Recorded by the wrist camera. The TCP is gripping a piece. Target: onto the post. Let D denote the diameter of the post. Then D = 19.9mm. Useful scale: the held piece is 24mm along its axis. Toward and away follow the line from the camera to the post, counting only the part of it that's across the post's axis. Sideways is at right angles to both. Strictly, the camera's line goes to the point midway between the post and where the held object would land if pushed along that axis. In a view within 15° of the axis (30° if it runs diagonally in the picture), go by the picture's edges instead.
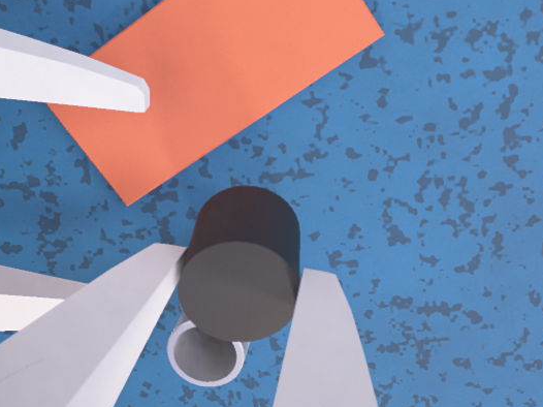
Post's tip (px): [204, 354]
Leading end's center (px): [247, 231]
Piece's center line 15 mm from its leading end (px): [242, 268]
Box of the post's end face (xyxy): [166, 320, 243, 387]
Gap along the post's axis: 0.4 cm
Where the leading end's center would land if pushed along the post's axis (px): [251, 224]

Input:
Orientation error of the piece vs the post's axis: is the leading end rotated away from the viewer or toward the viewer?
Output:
Toward

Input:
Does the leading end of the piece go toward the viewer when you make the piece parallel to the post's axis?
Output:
No

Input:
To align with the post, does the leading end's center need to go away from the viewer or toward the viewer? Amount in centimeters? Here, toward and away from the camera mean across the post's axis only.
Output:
Away, 3.8 cm

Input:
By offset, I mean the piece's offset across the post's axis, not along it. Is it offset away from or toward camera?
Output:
Toward
